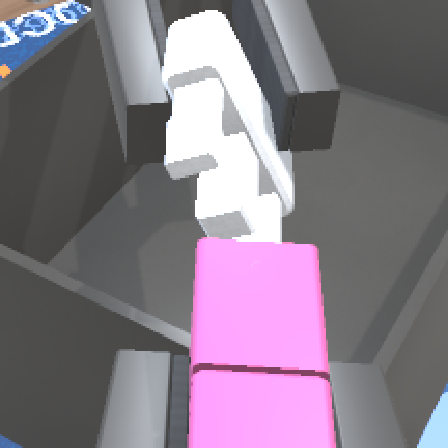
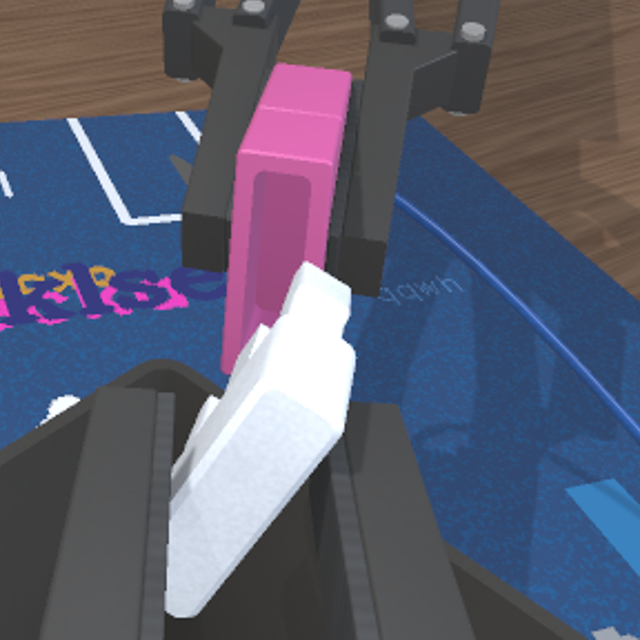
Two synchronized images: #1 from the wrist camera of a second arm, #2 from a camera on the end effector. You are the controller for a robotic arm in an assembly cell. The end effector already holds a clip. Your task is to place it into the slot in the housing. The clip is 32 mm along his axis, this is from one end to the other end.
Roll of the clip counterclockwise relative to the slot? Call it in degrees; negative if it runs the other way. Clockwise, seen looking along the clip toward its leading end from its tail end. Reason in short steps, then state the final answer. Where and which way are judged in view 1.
Across its leading end, its midline runs from [203, 231] to [249, 221]
Matched to the slot, that would run from [201, 224] to [250, 228]
So it's rolled about 25° clockwise
=> -25
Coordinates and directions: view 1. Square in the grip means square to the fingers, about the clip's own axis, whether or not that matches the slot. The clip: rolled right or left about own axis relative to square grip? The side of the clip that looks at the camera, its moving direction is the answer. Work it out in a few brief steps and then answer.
Across its leading end, its midline runs from [203, 231] to [249, 221]
Square in the fingers, that would run from [201, 224] to [250, 228]
So it's rolled about 25° left
=> left
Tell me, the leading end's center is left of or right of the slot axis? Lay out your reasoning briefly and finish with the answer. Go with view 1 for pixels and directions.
Leading end at [226, 226], slot at [245, 339]
Gap along the axis ≈ 21.0 mm
Pushed straight in, it lands at [225, 340]
Its miss has a component of 19.8 px left
Scale that way ≈ 7.27 px/mm
Offset = 19.8 / 7.27 = 2.7 mm
=> left
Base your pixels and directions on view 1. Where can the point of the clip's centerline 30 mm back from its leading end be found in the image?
[233, 102]
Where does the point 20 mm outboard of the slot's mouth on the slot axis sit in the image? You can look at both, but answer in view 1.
[243, 231]
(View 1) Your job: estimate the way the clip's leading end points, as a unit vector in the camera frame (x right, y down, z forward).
[-0.10, 0.64, -0.77]
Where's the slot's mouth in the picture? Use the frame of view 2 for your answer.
[274, 274]
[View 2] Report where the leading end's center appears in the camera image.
[273, 352]
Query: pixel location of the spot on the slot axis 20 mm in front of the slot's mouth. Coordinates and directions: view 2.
[255, 343]
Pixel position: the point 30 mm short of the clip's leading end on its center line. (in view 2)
[228, 497]
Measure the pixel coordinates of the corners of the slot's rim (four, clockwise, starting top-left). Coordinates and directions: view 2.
[254, 169], [312, 177], [292, 372], [238, 362]
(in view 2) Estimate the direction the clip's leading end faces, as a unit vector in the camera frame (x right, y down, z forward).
[0.27, -0.34, 0.90]
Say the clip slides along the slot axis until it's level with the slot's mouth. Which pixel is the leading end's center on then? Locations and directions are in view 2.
[290, 278]
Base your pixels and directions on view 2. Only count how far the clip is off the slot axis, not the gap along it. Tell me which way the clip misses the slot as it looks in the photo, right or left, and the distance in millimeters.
Right, 2.7 millimeters
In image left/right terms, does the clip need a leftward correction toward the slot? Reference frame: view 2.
Yes
